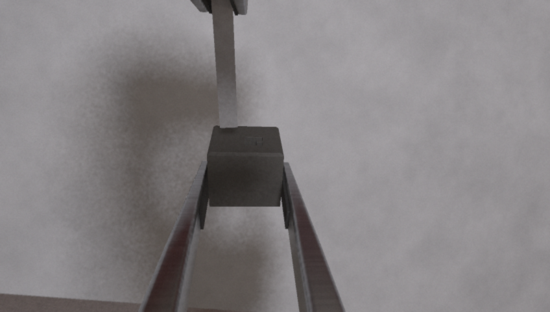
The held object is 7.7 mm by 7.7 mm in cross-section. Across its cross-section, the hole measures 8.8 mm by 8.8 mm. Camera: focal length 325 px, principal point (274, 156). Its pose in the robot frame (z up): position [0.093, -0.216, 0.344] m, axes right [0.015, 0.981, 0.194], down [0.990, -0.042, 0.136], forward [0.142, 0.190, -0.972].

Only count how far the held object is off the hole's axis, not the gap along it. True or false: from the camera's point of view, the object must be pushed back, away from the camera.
True
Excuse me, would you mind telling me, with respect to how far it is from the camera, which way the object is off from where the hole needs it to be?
Too near the camera
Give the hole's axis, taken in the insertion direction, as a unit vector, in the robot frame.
[0.93, 0.00, -0.36]
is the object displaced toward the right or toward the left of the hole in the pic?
toward the left
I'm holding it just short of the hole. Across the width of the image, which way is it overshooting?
To the left.
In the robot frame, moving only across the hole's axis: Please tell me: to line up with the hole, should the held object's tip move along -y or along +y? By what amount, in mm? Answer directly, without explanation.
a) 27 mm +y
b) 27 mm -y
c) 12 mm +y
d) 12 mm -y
c
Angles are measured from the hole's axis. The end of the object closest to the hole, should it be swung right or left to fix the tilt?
It should be swung left.
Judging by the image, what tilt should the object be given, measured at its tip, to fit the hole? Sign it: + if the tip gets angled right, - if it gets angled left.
-2°
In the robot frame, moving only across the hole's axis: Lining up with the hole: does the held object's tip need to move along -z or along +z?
-z
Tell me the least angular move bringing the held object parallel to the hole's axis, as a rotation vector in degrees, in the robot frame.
[-1, 0, -2]
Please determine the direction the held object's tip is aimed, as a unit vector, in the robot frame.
[0.93, 0.04, -0.36]
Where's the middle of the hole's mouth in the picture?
(253, 140)
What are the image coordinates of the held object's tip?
(228, 125)
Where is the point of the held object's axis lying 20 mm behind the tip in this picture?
(226, 81)
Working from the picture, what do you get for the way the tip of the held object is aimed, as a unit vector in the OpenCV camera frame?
[-0.02, 0.87, 0.48]
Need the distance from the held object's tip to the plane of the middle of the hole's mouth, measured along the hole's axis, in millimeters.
12
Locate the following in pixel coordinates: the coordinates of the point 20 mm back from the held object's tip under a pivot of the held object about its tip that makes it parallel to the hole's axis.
(228, 81)
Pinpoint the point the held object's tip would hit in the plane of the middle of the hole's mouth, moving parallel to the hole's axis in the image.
(229, 148)
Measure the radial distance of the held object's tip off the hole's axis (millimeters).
14
